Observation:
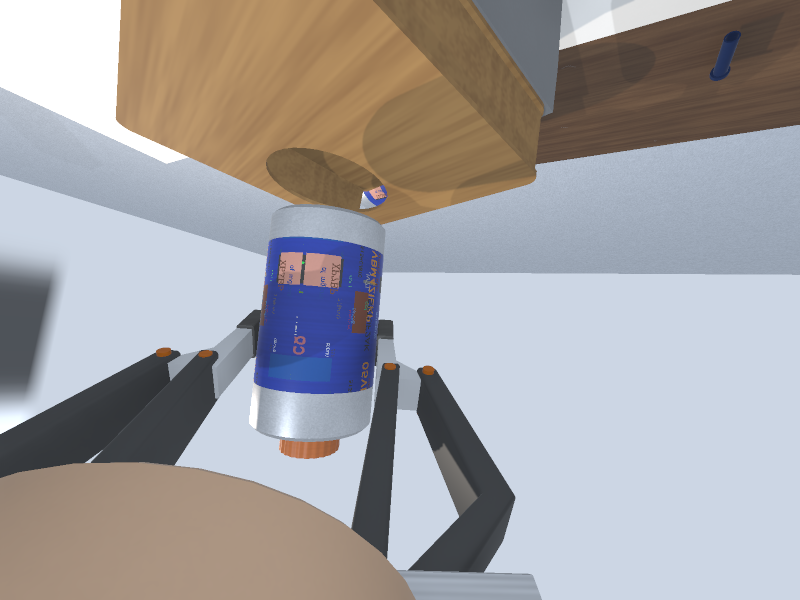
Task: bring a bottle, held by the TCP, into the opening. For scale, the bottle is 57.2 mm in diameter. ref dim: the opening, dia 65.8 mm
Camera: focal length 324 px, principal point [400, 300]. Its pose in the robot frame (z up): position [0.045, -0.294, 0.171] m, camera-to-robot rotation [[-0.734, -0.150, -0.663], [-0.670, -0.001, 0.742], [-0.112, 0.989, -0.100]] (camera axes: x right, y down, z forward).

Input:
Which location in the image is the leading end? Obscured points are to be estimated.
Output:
[330, 223]

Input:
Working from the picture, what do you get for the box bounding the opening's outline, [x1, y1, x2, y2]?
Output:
[266, 147, 387, 212]

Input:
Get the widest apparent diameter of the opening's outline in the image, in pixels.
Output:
126 px

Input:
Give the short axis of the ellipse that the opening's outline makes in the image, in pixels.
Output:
54 px

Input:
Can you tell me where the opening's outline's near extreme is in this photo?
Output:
[334, 154]

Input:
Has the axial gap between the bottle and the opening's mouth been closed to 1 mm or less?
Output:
No

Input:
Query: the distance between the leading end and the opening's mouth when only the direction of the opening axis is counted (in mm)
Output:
23.9 mm

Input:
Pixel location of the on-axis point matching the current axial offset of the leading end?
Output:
[319, 226]

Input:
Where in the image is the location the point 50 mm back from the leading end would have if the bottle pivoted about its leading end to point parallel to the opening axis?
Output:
[310, 318]

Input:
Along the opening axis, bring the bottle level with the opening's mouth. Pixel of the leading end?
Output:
[339, 180]

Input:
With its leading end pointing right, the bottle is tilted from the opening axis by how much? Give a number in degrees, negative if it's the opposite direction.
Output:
-6.3

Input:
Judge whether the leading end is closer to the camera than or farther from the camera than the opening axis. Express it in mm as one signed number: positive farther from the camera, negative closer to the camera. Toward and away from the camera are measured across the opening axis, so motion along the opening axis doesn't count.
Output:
-9.1

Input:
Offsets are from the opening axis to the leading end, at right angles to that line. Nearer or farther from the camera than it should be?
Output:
nearer

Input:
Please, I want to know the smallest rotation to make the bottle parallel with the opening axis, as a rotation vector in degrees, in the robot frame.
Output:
[0, 7, 0]

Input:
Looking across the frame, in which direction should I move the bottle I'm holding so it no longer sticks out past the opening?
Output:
To the left.

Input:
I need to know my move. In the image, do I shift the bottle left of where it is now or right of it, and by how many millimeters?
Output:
Left of it, 5.2 mm

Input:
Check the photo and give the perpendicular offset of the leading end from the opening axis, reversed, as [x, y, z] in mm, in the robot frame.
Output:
[0.7, 10.5, -0.1]

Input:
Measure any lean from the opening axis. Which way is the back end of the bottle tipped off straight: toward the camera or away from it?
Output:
The back end is tipped away from the camera.

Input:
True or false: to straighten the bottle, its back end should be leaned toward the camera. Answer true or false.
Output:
true

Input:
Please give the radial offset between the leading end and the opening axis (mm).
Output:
10.5 mm
